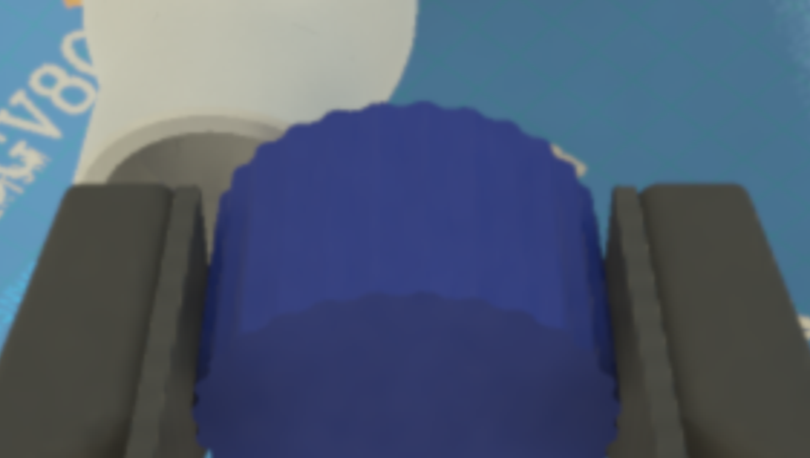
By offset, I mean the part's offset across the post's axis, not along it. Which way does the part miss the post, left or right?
right
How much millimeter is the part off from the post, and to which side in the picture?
15.9 mm to the right
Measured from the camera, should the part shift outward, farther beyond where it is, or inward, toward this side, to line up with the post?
Outward
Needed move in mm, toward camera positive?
-4.2 mm
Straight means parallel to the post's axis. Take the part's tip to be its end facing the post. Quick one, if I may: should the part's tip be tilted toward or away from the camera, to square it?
Away
